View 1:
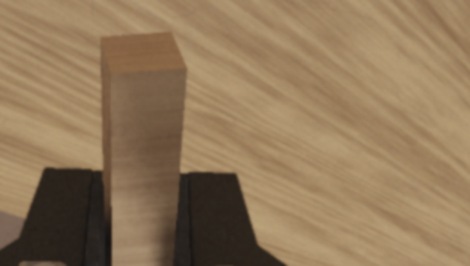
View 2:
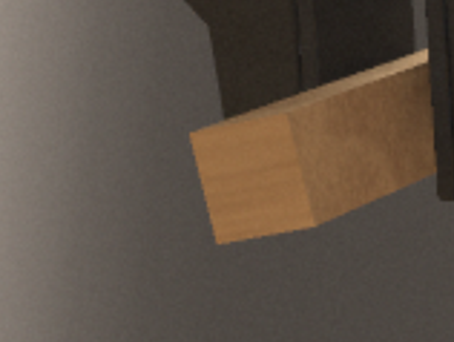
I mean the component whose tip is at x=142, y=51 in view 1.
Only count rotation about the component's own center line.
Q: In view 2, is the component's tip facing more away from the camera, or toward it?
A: toward
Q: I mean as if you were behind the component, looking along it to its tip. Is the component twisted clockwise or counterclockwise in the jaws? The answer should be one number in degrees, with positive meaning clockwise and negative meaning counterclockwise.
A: 11
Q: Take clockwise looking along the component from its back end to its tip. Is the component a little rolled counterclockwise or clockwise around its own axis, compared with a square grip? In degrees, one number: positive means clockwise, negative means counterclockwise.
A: 11
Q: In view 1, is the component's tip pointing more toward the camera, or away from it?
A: toward
